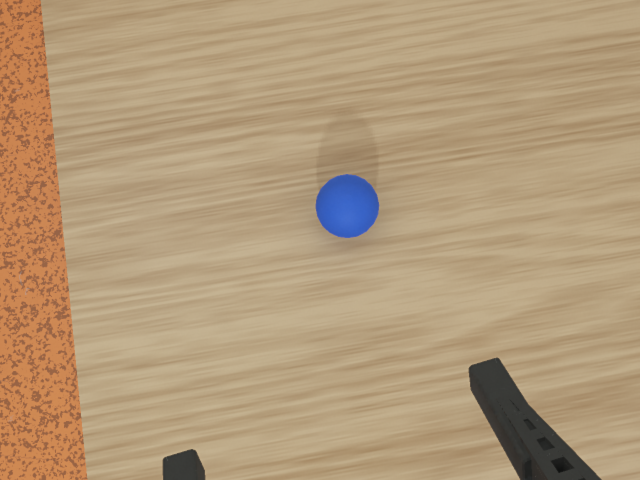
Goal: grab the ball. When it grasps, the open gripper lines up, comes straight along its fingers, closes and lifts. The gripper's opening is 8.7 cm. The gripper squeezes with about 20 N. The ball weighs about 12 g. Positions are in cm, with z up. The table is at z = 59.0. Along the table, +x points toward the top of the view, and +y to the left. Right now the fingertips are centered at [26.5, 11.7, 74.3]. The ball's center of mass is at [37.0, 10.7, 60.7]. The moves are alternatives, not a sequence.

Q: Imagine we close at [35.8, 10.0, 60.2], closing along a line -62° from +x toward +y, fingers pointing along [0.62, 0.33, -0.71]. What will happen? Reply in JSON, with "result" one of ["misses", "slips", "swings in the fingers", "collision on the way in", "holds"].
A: {"result": "slips"}

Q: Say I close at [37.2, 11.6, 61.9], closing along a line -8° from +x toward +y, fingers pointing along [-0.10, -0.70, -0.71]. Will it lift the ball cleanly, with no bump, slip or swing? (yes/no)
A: no

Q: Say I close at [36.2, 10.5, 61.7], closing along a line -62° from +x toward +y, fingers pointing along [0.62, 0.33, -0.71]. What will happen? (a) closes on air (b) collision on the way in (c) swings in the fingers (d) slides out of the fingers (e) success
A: d

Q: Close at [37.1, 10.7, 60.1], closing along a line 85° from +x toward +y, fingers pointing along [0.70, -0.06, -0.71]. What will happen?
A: It's held firmly, and lifts cleanly.

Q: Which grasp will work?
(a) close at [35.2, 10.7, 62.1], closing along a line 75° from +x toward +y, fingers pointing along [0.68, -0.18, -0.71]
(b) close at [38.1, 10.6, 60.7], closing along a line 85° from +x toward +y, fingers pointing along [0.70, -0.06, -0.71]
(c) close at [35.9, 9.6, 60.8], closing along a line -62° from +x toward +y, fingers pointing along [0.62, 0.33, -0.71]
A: (b)
